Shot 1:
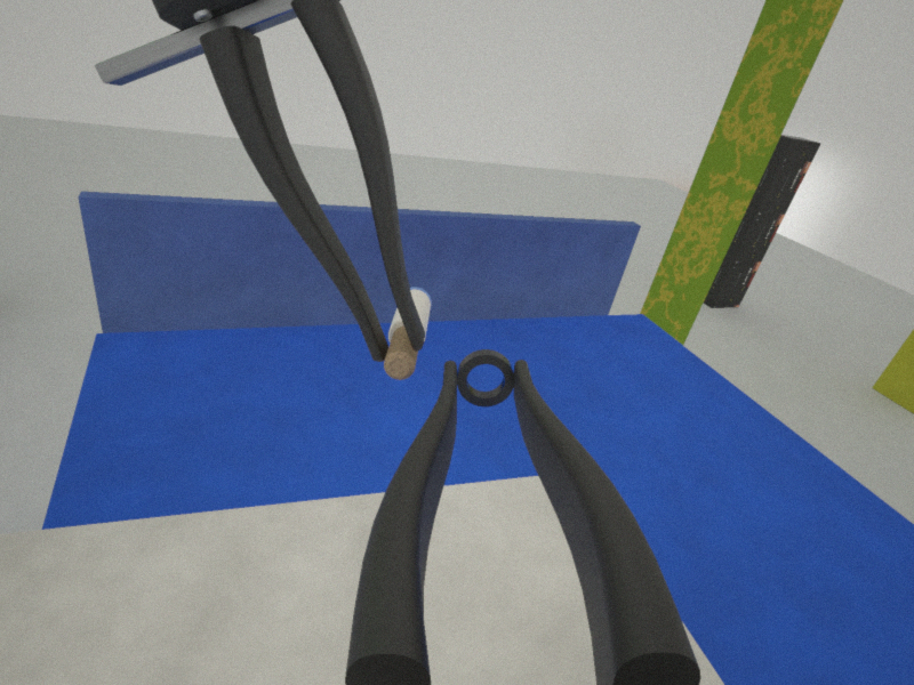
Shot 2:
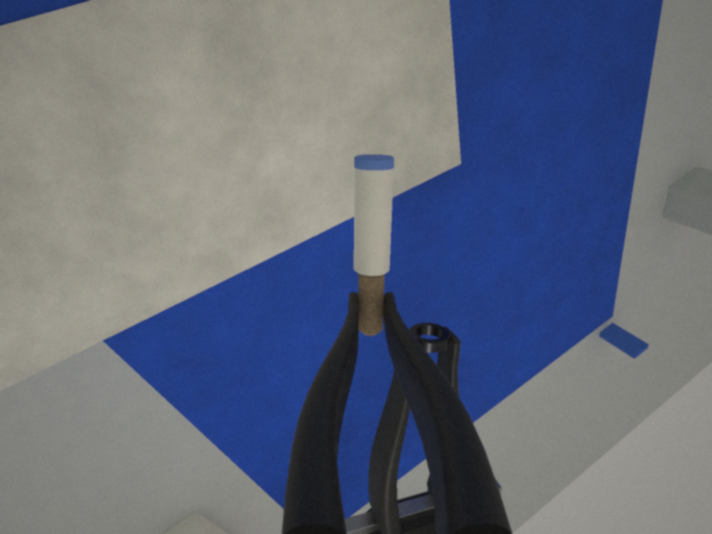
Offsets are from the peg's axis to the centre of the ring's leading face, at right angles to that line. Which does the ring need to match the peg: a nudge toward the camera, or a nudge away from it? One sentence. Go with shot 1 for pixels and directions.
It needs a nudge away from the camera.

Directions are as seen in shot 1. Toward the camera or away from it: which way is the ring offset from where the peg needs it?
Toward

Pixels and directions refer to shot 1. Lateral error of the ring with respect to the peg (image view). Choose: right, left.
Right

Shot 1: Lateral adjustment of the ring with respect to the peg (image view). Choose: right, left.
Left

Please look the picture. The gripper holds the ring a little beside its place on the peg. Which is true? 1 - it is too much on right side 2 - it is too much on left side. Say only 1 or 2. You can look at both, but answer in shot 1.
1
